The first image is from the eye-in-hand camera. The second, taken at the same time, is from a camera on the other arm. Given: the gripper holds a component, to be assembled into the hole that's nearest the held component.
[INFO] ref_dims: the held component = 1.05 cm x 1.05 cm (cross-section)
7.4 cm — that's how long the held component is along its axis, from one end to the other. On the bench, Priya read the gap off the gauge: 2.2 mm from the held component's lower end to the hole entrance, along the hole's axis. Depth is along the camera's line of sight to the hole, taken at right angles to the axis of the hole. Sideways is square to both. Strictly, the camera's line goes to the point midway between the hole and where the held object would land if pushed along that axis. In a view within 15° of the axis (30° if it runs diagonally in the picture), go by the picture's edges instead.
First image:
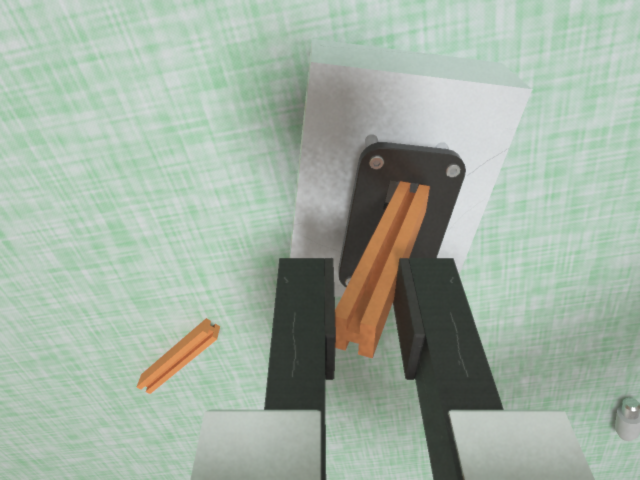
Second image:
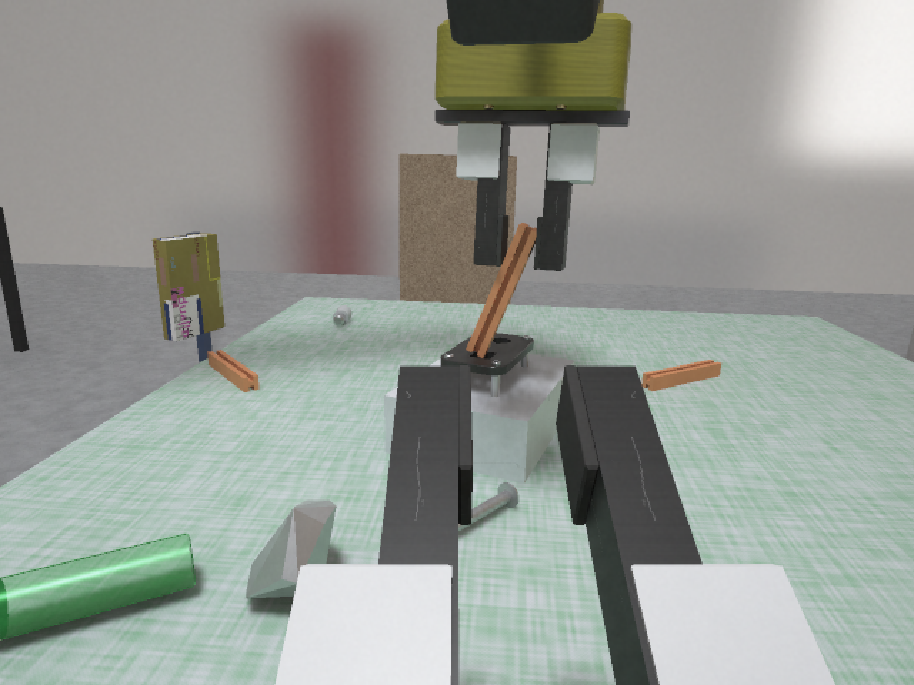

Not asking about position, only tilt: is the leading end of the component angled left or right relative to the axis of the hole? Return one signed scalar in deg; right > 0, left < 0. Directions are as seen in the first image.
18.7
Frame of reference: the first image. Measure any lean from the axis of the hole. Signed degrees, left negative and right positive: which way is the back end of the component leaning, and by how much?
-18.7°
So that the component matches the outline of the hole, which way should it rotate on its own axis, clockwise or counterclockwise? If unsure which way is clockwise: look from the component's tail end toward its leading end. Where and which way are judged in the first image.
clockwise
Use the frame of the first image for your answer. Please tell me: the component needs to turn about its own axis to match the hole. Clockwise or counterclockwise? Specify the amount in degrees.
6.9° clockwise
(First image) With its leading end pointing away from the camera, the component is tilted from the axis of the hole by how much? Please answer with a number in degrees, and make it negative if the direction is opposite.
10.0
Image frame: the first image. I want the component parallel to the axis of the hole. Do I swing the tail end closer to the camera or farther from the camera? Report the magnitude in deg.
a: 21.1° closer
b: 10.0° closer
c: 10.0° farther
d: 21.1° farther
c
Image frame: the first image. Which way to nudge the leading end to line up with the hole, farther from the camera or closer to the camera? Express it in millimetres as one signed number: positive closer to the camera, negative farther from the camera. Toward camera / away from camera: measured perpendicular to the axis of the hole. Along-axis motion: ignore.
-0.1
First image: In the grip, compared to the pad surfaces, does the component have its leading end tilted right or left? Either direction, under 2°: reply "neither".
right
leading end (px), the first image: (413, 196)
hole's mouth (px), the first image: (402, 196)
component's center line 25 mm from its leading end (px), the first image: (398, 231)
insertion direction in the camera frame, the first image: [-0.01, -0.59, 0.81]
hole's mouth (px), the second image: (482, 354)
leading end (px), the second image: (476, 350)
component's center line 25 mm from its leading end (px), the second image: (493, 311)
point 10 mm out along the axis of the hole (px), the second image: (483, 337)
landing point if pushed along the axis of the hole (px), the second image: (476, 354)
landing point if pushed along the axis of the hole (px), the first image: (412, 193)
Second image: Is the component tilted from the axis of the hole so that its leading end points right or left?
left
